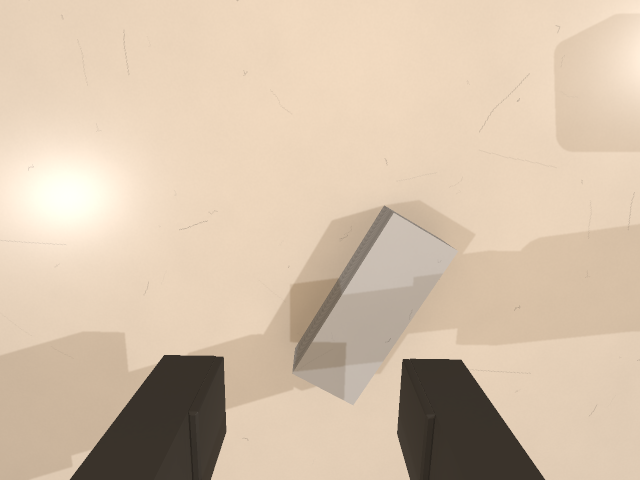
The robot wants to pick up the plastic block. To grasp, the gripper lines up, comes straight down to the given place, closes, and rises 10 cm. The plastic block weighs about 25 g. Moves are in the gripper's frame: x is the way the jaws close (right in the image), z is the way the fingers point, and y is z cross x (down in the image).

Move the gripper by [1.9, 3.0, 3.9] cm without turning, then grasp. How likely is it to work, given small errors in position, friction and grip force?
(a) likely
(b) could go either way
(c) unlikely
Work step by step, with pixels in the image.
Open fingertips: [300, 401] and [422, 403]
Their height above the table: 0.5 cm
Way in: clear.
The fingers overlap it by 1.3 cm from their tips.
They only catch its edge, so the first finger pushes it aside.
Answer: c

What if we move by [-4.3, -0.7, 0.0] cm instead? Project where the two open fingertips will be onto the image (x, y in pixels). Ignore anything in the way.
[60, 367] and [239, 370]

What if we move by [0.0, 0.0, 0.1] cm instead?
[226, 392] and [398, 395]
